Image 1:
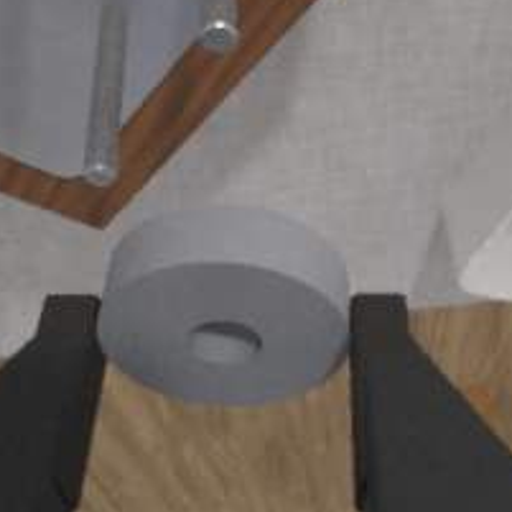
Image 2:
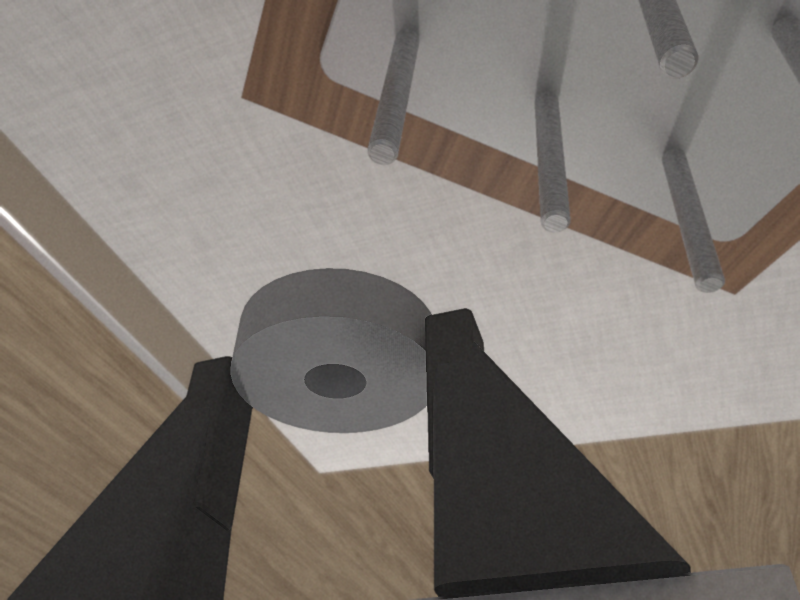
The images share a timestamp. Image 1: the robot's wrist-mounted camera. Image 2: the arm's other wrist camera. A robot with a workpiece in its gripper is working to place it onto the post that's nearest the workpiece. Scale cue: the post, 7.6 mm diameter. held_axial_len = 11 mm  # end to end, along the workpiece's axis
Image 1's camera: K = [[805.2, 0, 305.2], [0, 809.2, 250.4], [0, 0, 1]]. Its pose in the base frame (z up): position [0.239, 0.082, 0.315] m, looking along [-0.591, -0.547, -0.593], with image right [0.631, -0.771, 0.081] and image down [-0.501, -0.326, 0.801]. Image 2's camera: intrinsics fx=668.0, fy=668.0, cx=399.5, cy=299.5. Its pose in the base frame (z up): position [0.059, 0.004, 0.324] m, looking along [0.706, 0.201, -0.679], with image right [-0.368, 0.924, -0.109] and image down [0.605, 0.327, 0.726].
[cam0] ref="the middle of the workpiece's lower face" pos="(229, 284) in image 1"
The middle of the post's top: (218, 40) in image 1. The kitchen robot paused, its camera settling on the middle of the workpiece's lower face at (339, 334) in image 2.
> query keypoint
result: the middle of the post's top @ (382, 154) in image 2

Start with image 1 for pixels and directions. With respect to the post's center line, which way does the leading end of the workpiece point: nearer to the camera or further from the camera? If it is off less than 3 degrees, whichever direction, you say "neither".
Further

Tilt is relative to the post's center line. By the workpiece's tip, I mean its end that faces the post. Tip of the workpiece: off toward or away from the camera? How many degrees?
Away, 4°

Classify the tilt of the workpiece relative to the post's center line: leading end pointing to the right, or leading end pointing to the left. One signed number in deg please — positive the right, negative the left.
5
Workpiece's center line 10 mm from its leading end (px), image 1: (225, 339)
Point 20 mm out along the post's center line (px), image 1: (220, 111)
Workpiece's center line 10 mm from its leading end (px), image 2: (335, 378)
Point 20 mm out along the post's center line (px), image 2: (371, 205)
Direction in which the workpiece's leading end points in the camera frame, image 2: [0.01, -0.76, 0.65]
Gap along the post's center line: 57.9 mm
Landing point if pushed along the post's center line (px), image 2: (379, 155)
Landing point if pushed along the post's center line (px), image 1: (222, 39)
